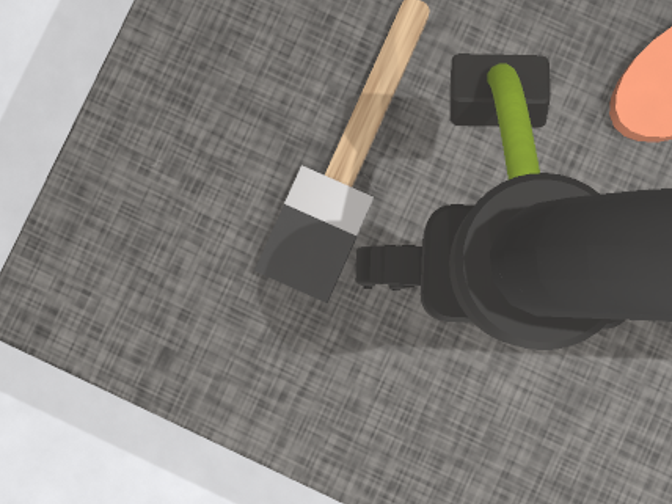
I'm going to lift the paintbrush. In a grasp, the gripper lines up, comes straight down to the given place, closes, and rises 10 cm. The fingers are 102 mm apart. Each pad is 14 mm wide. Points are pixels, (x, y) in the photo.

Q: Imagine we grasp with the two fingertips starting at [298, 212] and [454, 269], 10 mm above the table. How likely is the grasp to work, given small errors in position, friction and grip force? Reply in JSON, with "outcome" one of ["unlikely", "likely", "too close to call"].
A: {"outcome": "unlikely"}
